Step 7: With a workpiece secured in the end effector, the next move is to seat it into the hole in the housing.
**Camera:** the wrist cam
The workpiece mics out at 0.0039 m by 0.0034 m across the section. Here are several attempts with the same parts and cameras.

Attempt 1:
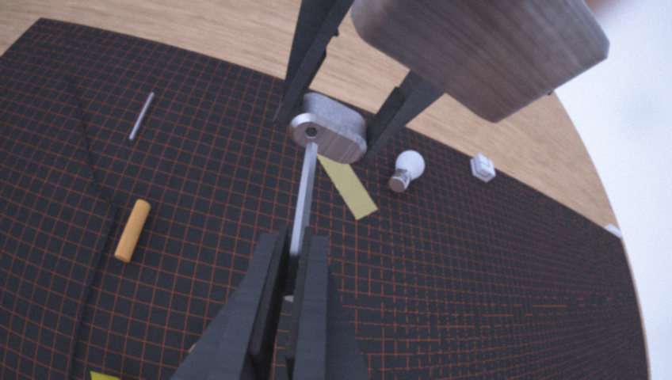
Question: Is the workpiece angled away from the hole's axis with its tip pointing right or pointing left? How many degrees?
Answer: 0 deg
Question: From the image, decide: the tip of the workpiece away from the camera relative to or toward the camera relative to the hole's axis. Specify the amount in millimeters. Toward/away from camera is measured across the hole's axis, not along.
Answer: away, 0.4 mm
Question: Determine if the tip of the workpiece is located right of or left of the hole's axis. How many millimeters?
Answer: right, 0.9 mm
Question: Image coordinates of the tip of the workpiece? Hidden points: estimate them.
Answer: [312, 146]
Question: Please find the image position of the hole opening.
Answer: [311, 132]
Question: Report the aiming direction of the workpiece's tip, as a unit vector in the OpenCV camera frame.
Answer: [0.03, -0.71, 0.70]
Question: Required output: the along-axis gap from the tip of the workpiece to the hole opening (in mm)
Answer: 6.8 mm

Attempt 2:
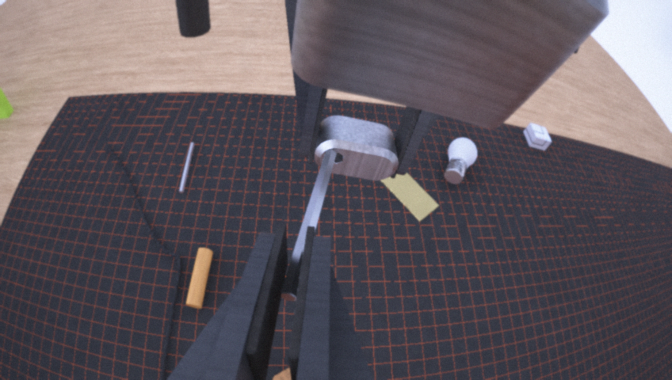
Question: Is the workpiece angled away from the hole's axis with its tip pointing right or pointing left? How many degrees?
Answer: right, 8 deg
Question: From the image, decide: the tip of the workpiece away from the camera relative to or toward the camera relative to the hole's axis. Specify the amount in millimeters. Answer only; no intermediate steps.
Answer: toward, 1.9 mm
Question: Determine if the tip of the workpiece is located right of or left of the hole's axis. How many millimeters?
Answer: left, 2.1 mm
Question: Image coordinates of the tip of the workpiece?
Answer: [330, 153]
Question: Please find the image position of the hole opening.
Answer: [337, 158]
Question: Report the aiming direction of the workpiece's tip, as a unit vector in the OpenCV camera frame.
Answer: [0.16, -0.66, 0.74]
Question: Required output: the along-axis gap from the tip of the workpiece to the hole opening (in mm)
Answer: 0.4 mm

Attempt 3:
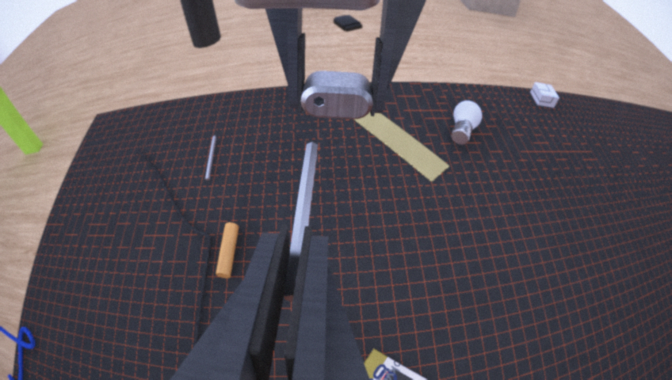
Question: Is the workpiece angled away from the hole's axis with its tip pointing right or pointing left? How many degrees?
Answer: 0 deg
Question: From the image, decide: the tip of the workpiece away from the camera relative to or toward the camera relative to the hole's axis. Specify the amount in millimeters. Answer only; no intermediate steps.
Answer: 0.0 mm
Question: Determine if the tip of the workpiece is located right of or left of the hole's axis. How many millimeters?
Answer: 0.0 mm
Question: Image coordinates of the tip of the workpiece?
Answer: [312, 146]
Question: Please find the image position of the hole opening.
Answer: [319, 101]
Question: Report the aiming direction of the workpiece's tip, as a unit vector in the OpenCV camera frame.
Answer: [0.03, -0.71, 0.70]
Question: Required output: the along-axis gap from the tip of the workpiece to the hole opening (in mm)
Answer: 28.2 mm

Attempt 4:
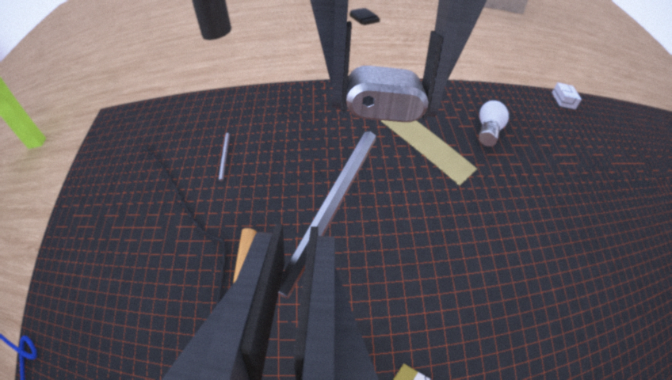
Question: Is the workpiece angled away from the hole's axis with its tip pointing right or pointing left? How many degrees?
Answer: right, 24 deg
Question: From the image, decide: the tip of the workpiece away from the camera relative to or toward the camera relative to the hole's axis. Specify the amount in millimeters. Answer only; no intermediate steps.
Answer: away, 1.2 mm
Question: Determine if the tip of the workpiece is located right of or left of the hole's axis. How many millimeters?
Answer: left, 0.2 mm
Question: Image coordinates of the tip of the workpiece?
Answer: [370, 135]
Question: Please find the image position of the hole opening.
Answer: [368, 101]
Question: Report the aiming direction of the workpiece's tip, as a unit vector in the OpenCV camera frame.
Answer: [0.43, -0.76, 0.49]
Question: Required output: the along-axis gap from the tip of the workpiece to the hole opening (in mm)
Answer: 17.6 mm

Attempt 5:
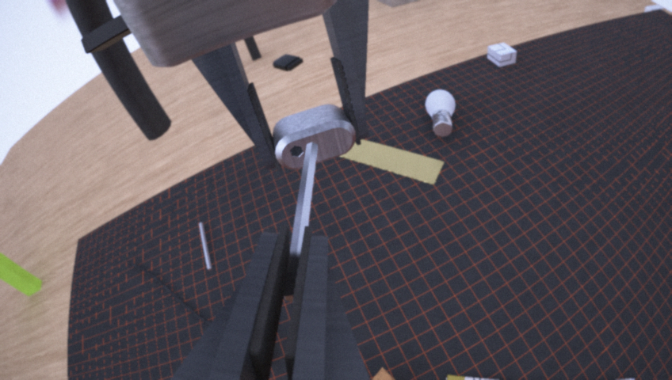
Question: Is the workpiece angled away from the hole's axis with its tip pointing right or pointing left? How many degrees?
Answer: right, 17 deg
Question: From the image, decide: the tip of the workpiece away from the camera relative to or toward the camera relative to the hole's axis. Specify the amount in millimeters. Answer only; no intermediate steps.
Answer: toward, 2.8 mm
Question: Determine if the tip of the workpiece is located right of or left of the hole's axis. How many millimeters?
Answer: right, 5.2 mm
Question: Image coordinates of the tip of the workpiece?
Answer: [312, 146]
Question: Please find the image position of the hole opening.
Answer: [296, 151]
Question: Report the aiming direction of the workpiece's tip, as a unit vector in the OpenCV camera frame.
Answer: [0.03, -0.71, 0.70]
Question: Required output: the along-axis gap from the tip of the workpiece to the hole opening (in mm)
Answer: 4.8 mm

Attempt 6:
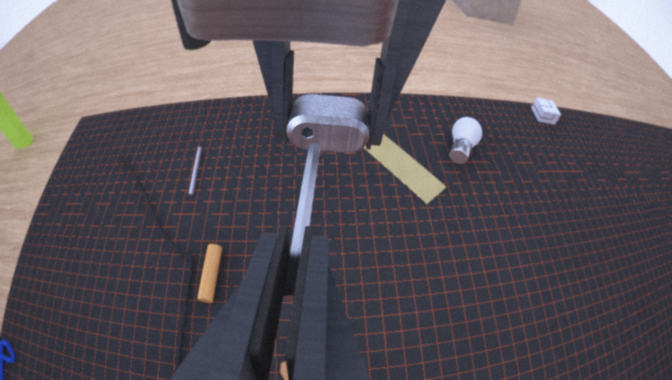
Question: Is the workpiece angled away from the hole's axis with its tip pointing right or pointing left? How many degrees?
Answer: right, 1 deg
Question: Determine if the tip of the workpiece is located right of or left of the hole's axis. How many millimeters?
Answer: right, 3.1 mm
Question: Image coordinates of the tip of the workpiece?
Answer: [314, 147]
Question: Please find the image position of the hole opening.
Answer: [307, 132]
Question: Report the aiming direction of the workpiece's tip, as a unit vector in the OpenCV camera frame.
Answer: [0.05, -0.71, 0.71]
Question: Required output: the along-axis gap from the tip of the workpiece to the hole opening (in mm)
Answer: 7.5 mm

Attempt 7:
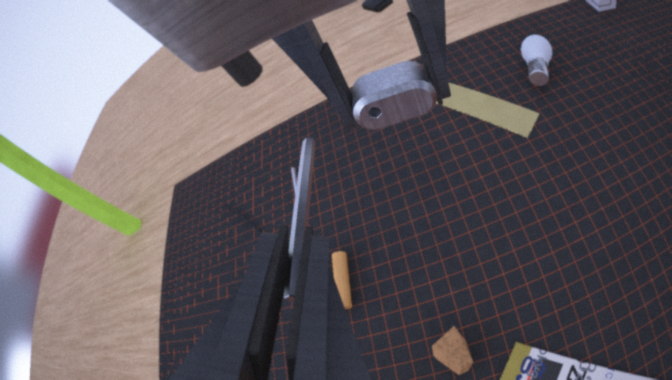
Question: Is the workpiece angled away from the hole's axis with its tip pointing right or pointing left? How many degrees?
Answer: 0 deg
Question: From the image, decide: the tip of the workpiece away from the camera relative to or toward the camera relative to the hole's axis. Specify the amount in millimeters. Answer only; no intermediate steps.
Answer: away, 4.7 mm
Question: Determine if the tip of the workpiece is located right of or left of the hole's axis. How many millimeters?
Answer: left, 20.5 mm
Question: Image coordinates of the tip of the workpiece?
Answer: [309, 141]
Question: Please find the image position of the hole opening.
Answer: [374, 112]
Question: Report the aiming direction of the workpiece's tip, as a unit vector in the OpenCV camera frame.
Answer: [0.01, -0.74, 0.67]
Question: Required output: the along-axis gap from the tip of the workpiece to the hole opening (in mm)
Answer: 8.7 mm

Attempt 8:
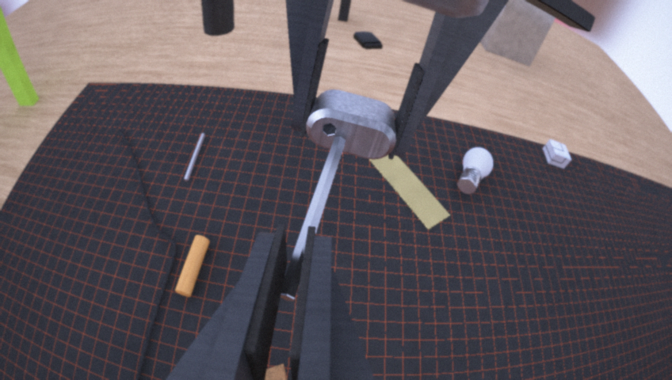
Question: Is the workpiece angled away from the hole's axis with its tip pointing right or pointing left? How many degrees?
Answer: right, 4 deg
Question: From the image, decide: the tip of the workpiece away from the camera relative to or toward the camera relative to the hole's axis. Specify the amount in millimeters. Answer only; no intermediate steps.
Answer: away, 2.7 mm
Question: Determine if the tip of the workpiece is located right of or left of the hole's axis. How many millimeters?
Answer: right, 3.9 mm
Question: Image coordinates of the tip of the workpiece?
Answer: [339, 140]
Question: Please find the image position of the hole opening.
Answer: [329, 129]
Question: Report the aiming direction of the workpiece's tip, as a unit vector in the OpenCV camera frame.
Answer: [0.23, -0.74, 0.63]
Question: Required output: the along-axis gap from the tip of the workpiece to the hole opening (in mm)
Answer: 0.4 mm
